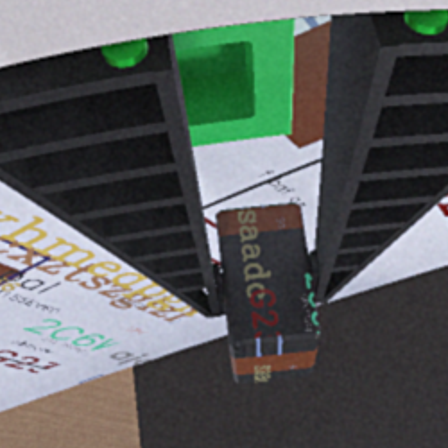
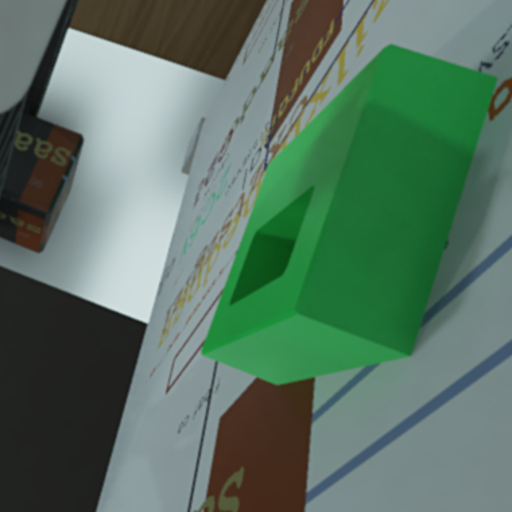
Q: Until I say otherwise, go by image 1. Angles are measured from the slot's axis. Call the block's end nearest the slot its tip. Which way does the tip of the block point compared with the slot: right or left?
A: Right
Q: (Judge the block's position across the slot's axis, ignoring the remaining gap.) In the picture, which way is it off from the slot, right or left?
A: right
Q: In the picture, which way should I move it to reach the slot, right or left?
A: left
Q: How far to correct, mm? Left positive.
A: 4.3 mm
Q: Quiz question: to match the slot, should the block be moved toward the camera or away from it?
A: Toward it
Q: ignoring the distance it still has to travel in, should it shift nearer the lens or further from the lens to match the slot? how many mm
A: nearer the lens, 4.3 mm
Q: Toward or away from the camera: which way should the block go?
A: Toward the camera
